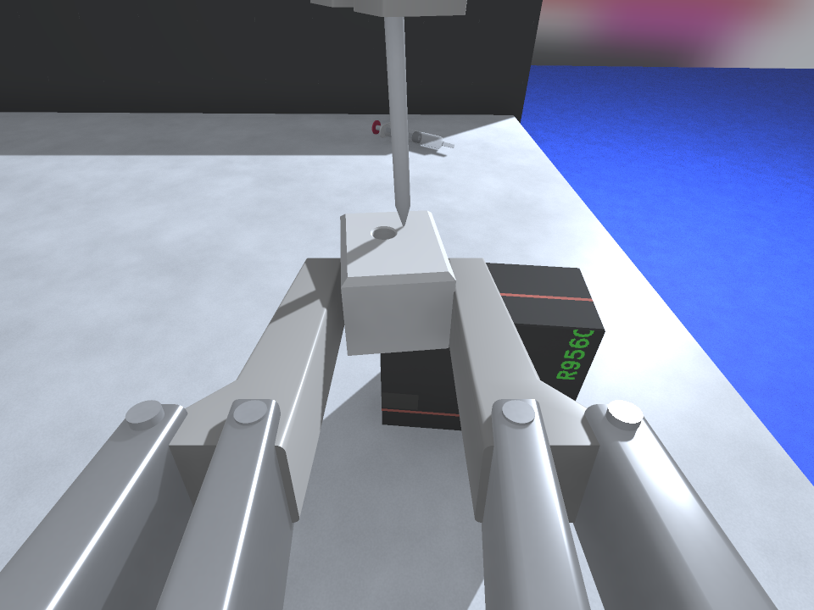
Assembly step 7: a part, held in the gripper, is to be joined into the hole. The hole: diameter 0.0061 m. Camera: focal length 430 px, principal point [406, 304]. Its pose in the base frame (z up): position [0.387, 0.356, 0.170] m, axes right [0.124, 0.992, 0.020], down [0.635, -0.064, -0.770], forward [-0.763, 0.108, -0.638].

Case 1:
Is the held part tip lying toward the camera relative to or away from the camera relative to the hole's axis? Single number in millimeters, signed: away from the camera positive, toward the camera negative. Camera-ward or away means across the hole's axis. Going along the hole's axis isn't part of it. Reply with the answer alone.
3.5
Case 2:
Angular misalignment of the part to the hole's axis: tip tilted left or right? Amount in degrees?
right, 3.2 degrees
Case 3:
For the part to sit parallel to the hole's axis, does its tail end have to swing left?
no
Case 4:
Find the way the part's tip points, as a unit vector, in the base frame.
[-0.01, 0.06, -1.00]
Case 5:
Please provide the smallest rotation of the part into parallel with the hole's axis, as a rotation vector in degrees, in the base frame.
[-3, -1, 0]
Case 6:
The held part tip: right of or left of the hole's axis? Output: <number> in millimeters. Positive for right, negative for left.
5.1
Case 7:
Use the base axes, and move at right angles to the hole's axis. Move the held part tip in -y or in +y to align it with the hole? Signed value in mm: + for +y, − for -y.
-5.5
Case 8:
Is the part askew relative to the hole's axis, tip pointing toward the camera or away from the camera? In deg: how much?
away, 1.5 degrees
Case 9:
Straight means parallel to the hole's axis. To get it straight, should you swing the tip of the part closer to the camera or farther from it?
closer
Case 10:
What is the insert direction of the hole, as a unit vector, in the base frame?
[0.01, 0.00, -1.00]
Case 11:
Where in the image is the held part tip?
[403, 225]
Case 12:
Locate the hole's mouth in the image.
[383, 232]
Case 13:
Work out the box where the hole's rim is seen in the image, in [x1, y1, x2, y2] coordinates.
[372, 226, 395, 238]
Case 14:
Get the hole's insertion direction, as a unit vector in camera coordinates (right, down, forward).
[-0.02, 0.78, 0.63]
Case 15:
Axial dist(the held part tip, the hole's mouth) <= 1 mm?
yes
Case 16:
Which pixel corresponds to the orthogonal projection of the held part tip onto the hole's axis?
[383, 232]
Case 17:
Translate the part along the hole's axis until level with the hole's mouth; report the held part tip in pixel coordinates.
[403, 226]
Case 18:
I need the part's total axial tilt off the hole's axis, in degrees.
3.5 degrees
